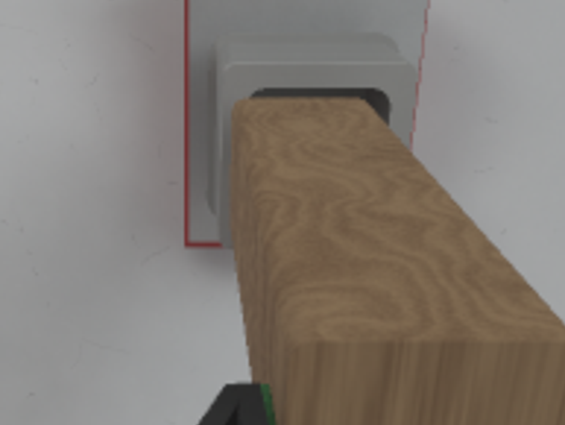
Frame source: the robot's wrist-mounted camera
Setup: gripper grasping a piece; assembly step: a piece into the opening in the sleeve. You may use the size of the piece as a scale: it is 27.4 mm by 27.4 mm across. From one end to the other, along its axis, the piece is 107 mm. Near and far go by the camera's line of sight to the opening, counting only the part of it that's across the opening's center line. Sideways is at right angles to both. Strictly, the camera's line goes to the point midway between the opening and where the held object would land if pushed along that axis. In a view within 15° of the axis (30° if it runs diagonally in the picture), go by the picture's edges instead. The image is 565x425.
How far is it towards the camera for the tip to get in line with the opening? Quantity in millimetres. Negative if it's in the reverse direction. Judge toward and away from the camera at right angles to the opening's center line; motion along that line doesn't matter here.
-5.0

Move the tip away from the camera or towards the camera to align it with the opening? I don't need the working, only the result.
away

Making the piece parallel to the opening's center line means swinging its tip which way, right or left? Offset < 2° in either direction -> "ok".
ok

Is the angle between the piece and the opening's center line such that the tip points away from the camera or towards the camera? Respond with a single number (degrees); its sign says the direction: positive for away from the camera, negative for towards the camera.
0.0
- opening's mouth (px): (314, 160)
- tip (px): (297, 167)
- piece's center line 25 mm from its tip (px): (313, 204)
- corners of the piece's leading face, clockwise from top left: (232, 98), (370, 98), (358, 230), (228, 230)
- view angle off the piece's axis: 16.9°
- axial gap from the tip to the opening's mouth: 14.9 mm
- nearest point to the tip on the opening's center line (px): (323, 179)
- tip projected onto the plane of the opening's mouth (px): (289, 148)
